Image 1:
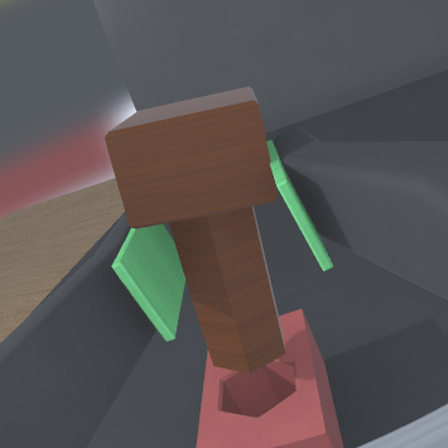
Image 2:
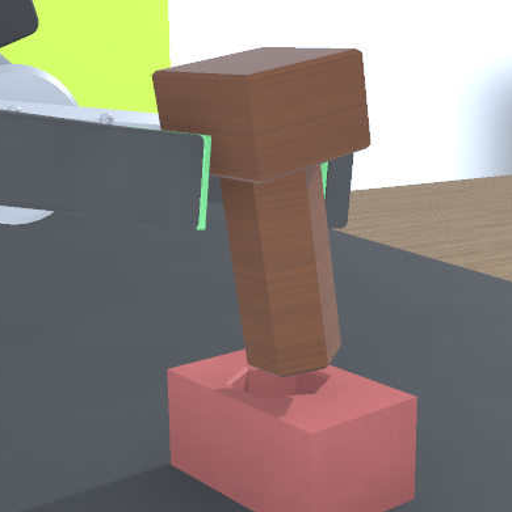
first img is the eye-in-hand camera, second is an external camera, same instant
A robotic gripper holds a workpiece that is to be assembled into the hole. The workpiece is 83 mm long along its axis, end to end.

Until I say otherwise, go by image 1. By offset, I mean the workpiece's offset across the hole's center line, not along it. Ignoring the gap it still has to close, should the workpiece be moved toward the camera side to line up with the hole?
Yes

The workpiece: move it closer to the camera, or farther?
Closer

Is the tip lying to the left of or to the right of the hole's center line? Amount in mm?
Right, 3 mm

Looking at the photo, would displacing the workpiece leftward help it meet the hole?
Yes

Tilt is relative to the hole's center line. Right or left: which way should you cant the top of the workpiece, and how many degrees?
Left, 9 degrees

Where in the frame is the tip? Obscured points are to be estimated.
(249, 350)

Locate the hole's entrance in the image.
(256, 384)

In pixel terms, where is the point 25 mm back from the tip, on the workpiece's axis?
(232, 289)

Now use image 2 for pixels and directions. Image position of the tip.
(295, 358)

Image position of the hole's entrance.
(279, 379)

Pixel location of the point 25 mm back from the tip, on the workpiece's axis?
(284, 275)

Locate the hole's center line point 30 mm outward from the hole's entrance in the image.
(278, 279)

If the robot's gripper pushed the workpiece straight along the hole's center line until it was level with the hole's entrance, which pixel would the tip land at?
(295, 387)

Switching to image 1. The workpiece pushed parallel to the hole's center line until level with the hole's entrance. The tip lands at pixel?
(258, 368)

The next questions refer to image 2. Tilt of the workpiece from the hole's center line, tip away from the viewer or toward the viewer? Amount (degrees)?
Away, 6°
